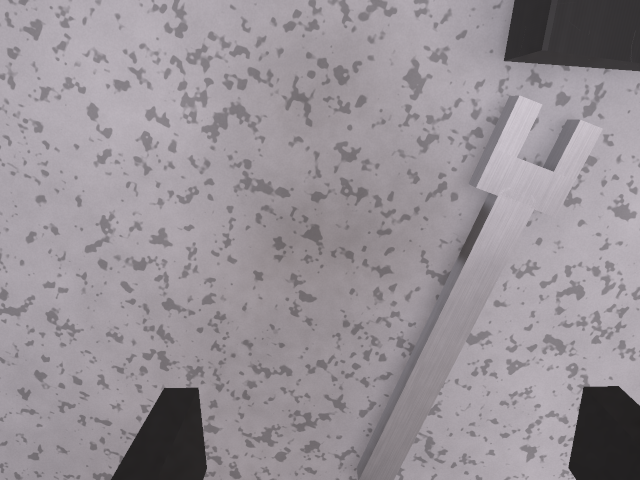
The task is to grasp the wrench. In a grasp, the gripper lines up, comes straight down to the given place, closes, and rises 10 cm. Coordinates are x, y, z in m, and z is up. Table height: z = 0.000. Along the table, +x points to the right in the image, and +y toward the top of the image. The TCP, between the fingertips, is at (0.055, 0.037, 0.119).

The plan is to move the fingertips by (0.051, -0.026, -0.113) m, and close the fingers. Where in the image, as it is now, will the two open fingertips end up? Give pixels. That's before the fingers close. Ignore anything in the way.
(381, 304) and (539, 303)

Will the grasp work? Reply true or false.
true
